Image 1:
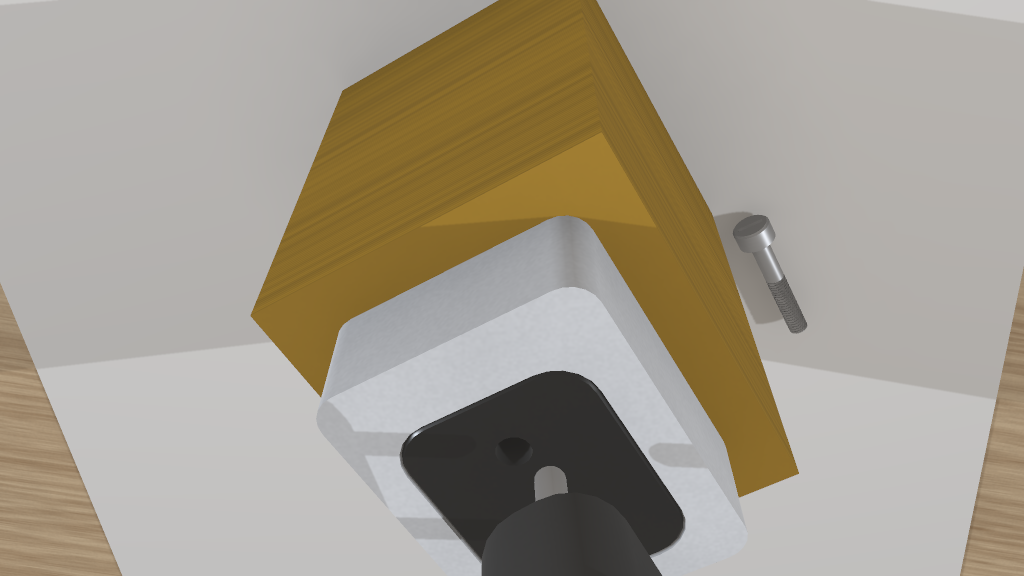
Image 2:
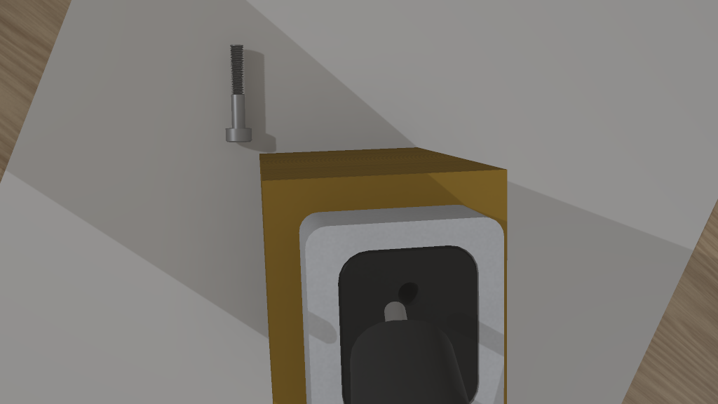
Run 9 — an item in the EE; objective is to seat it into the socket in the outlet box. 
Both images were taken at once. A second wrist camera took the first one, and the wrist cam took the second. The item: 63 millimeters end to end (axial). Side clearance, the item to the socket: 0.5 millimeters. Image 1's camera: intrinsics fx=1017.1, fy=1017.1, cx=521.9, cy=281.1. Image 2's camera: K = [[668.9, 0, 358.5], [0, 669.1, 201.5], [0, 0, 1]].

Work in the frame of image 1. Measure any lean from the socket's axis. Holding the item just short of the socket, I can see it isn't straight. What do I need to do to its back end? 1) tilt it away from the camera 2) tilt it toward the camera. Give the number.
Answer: 1
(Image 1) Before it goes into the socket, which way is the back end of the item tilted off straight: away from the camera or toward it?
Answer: The back end is tilted 13° toward the camera.
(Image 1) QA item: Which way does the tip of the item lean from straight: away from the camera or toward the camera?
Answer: The tip leans 13° away from the camera.
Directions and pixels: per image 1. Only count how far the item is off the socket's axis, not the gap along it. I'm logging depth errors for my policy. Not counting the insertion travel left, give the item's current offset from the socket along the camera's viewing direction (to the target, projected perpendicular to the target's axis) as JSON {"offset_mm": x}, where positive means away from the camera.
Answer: {"offset_mm": -2.1}
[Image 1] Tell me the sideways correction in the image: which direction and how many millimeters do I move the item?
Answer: Left, 5.2 mm
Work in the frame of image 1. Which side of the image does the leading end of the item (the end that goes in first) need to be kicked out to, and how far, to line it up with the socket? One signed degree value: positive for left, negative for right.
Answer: -2°
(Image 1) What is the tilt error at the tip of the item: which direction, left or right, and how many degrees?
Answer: Left, 2°
